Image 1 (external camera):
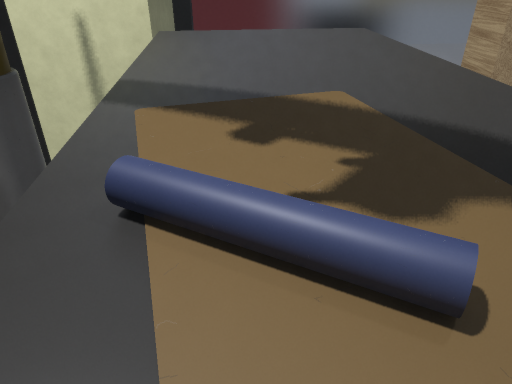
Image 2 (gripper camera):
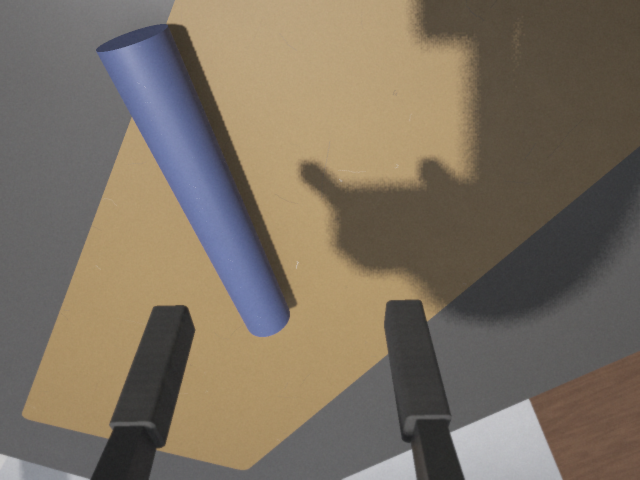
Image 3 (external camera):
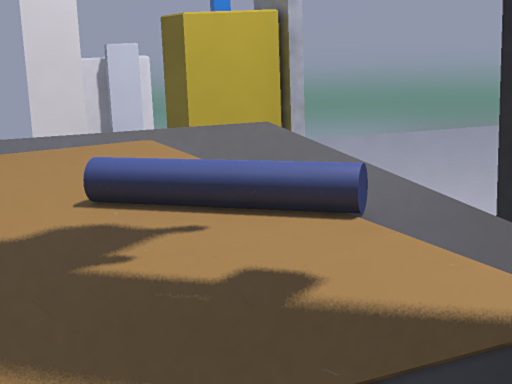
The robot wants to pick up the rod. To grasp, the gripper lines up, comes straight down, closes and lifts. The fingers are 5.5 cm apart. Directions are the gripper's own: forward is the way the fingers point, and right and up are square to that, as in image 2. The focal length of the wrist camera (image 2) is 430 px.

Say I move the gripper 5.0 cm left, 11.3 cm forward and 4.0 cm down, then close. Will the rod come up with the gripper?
No
